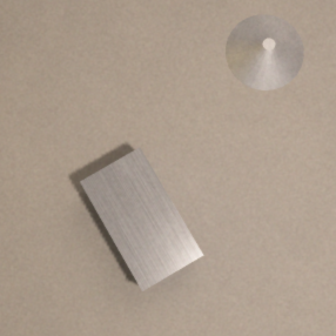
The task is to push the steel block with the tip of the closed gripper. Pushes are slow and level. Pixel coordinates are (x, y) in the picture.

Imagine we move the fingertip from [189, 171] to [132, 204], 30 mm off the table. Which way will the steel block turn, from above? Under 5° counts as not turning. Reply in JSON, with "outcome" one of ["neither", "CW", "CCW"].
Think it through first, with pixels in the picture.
In the picture, it goes mostly left.
The center of mass is at [142, 219].
The push's line passes above the center of mass.
Pushing left, above the center of mass, turns it counterclockwise.
Answer: {"outcome": "CCW"}
